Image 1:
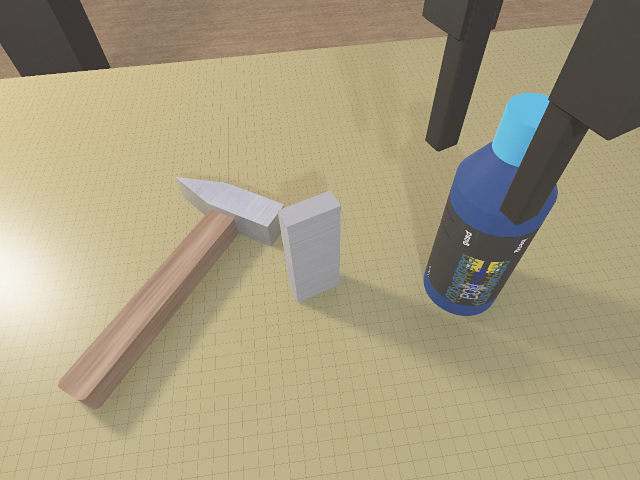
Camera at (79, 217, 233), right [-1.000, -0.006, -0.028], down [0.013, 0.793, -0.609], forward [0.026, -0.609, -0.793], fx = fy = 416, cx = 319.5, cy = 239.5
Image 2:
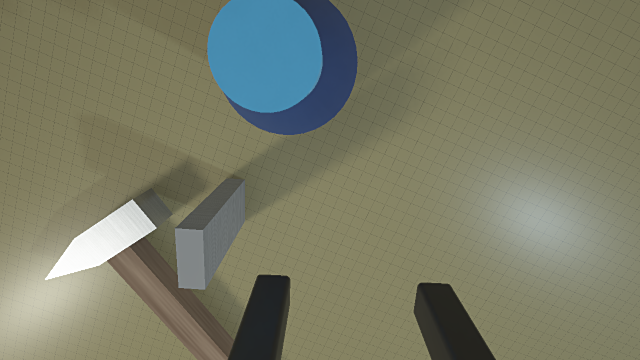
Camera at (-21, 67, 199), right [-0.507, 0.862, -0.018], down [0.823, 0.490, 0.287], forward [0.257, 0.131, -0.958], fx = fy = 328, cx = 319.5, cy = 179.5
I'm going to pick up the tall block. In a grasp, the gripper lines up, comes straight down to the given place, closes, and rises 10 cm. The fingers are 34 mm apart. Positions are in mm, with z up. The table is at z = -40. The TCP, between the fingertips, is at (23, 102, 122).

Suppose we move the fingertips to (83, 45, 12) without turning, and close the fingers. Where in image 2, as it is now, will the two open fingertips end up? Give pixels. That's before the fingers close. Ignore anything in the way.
(181, 211) and (236, 214)

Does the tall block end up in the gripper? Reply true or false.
true
